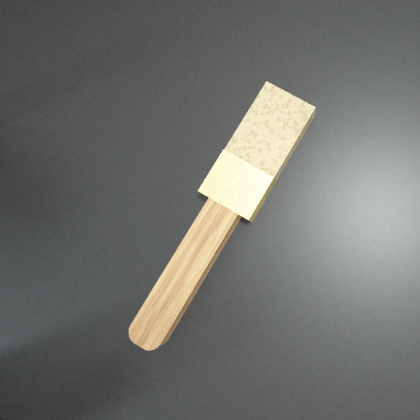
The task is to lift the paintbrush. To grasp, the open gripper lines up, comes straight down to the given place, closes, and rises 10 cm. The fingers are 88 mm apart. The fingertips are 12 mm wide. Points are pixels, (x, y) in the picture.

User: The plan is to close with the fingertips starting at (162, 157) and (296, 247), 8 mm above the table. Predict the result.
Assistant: It's held firmly, and lifts cleanly.
